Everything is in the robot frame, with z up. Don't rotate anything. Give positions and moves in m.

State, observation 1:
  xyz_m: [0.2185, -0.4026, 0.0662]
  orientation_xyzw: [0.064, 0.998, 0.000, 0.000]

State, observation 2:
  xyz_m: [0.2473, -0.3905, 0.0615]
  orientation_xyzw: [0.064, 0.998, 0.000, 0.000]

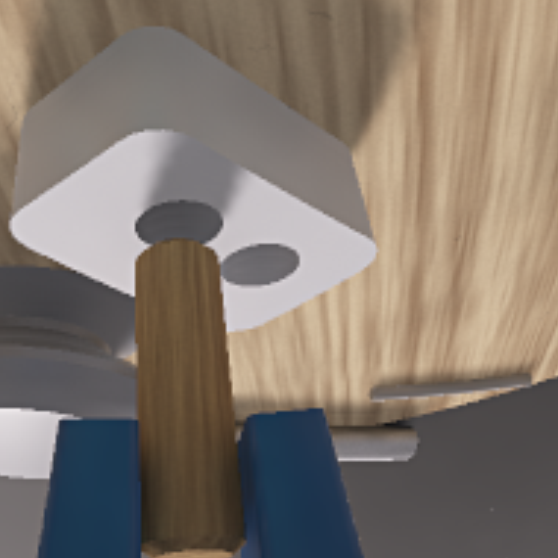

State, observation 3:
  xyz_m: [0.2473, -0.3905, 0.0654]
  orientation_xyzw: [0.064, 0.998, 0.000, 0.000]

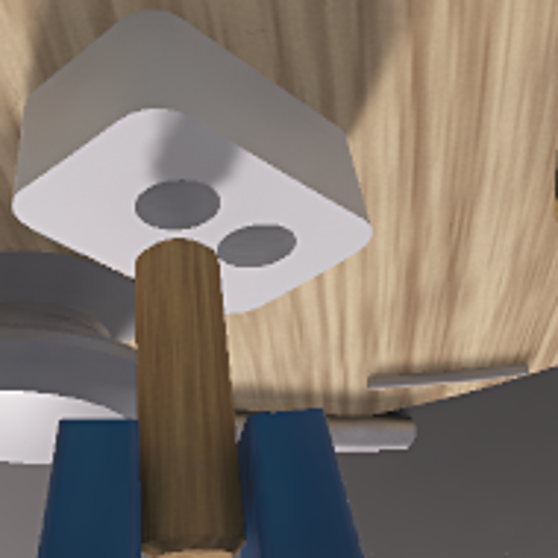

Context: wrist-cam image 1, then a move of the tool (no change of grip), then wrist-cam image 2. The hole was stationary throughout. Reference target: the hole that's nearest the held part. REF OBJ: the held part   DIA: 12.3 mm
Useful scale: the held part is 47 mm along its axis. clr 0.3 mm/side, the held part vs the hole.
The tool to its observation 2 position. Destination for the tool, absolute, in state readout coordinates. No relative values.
[0.2473, -0.3905, 0.0615]
